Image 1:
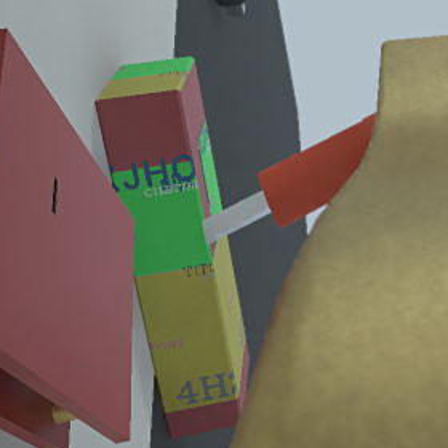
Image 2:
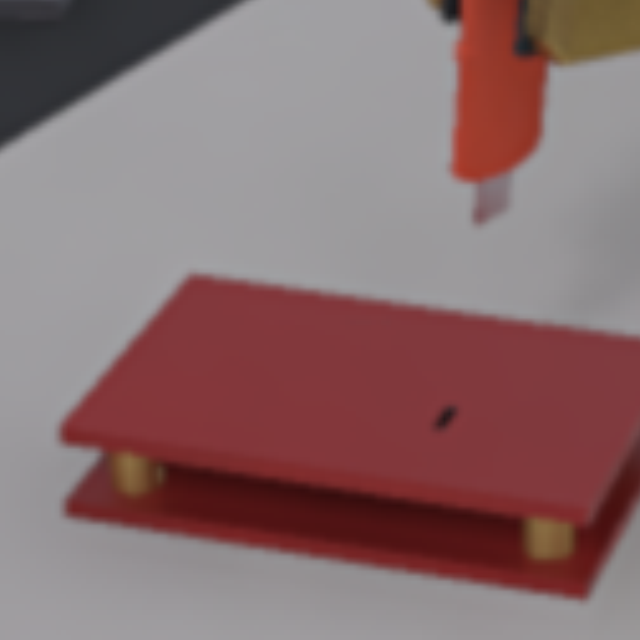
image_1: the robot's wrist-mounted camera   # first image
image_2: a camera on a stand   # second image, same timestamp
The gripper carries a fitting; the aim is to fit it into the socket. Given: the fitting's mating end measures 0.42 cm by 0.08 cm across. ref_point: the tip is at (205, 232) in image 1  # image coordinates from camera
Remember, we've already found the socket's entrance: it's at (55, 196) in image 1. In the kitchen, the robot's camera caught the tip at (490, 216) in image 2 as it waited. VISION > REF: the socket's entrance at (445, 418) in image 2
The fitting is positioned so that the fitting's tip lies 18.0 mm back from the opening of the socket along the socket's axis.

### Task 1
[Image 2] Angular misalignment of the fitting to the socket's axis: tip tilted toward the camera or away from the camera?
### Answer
Away
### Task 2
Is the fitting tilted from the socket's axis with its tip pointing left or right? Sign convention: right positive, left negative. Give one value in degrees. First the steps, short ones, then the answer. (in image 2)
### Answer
Tip at (490, 216)
20 mm back along its center line: (504, 61)
If it were straight, that would be at (489, 24)
The difference has a component of 13.6 px right
At about 10.72 px/mm, that's 13.6 / 10.72 = 1.3 mm
Its back end leans asin(1.3 / 20) = 4° that way, so its tip points left
Answer: -4
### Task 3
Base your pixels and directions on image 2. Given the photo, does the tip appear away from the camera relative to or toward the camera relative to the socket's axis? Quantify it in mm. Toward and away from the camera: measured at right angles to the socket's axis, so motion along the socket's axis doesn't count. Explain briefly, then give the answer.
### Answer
Image 2: tip at (490, 216), socket at (445, 418)
Image 1: tip at (205, 232), socket at (55, 196)
Let g be the gap along the axis, d the offset away from image 2's camera, and s the offset to the right in image 2
s ≈ 4.6 mm
In image 2 it looks 19.5 mm out along the axis: 0.87 g + 0.49 d = 19.5
In image 1 it looks 6.9 mm across the axis (down is positive): 0.98 d - 0.18 s = 6.9
Solving: g = 18.0 mm, d = 7.9 mm
Answer: Away, 7.9 mm
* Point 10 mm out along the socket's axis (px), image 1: (140, 183)
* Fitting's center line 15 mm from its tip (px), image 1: (320, 173)
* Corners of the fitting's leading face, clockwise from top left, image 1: (202, 220), (205, 225), (208, 244), (205, 240)
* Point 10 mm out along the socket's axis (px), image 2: (444, 327)
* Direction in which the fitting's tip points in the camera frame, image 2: [-0.08, 0.66, 0.75]
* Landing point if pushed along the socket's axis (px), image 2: (491, 379)
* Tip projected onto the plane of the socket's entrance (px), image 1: (44, 258)
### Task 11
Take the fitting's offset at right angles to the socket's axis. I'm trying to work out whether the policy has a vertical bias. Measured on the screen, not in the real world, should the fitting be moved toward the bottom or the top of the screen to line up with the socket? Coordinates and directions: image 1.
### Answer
Top
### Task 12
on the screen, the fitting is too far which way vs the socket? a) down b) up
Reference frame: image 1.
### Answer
a
